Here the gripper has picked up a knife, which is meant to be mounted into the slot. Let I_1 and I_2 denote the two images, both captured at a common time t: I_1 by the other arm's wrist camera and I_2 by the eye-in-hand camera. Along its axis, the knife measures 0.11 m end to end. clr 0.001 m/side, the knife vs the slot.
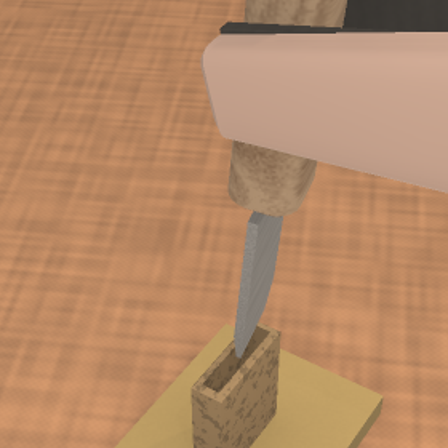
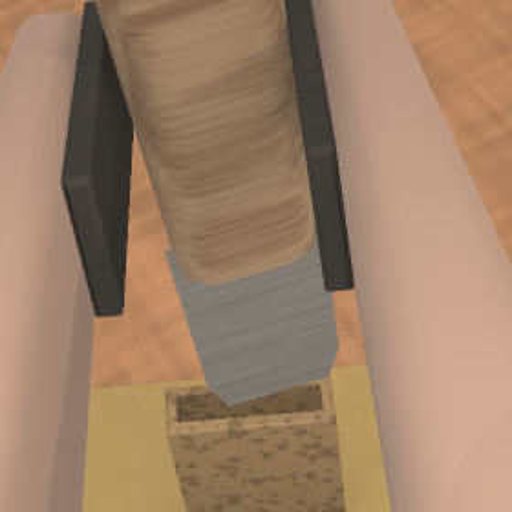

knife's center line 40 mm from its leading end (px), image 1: [272, 180]
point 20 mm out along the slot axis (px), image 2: [232, 316]
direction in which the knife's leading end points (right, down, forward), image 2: [0.21, 0.63, 0.75]
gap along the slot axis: 3.9 mm
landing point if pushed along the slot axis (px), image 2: [279, 404]

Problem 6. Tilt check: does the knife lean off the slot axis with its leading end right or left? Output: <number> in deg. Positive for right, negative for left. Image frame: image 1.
-4
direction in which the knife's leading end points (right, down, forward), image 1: [-0.04, 0.64, 0.77]

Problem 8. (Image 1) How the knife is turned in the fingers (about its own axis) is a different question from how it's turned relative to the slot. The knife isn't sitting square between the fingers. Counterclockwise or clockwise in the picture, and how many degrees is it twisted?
Counterclockwise, 12°

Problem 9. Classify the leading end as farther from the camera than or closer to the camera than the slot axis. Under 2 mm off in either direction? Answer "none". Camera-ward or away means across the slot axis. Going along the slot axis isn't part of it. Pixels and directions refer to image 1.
farther
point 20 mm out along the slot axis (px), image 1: [237, 284]

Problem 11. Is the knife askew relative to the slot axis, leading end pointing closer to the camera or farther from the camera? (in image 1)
farther

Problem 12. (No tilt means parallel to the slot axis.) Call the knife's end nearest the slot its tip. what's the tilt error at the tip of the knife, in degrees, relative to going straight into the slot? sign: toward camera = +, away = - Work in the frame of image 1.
-4°
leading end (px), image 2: [277, 388]
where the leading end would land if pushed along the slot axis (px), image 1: [250, 346]
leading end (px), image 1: [250, 332]

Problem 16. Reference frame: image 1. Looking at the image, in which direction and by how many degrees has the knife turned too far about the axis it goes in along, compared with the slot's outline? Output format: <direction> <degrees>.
counterclockwise 12

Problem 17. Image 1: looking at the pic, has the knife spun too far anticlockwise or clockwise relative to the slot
anticlockwise
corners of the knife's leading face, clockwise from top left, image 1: [260, 308], [264, 309], [240, 358], [236, 356]
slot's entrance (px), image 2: [248, 403]
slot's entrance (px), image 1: [237, 357]

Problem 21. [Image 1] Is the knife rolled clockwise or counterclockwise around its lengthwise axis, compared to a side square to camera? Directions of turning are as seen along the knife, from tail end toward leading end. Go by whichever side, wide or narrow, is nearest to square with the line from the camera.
clockwise

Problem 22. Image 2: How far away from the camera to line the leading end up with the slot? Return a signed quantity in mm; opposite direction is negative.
0.8
